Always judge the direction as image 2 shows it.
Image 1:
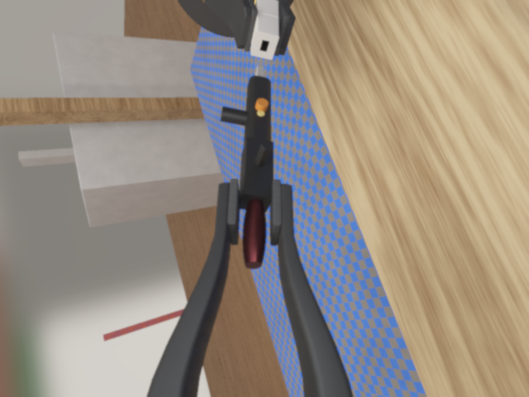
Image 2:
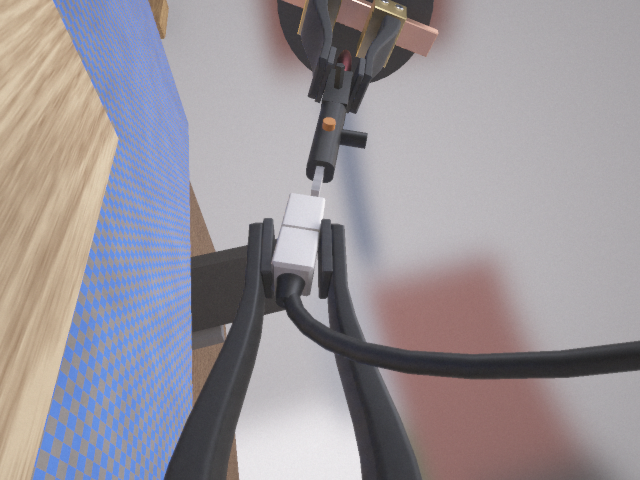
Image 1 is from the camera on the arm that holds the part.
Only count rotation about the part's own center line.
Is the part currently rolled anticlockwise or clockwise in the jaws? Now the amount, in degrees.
anticlockwise, 12°
